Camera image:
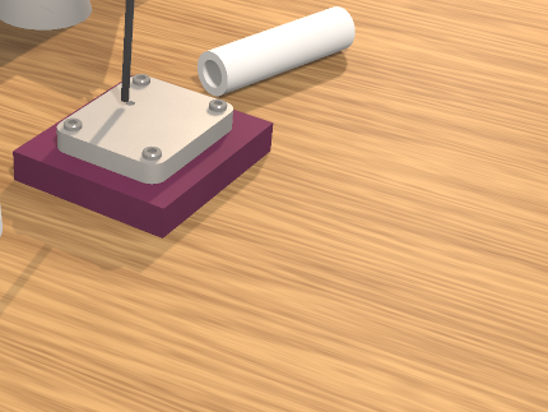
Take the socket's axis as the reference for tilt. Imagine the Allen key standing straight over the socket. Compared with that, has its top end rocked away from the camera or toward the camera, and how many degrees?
Toward the camera, 2.7 degrees.
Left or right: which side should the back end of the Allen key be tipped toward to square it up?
Left
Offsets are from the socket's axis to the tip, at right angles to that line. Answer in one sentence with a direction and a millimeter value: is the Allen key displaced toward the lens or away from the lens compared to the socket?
It is displaced 2 mm toward the lens.
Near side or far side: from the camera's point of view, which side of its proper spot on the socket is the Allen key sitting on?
Near side
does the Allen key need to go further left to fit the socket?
no
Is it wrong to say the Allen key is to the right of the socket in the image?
Yes
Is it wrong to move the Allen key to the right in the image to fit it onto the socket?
No
